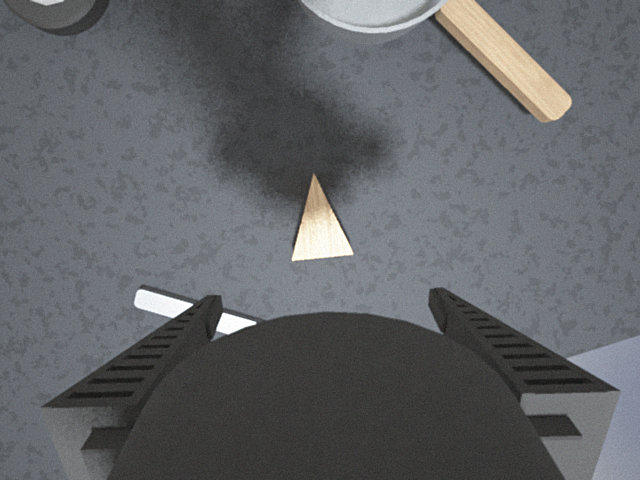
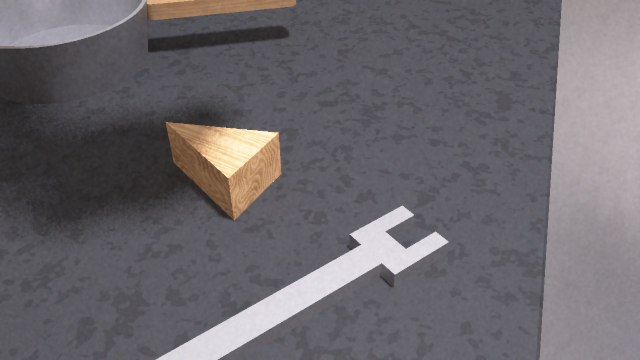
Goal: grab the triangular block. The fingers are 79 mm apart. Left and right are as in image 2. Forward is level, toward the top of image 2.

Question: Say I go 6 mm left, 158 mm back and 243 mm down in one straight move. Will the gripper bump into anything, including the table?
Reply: Yes.
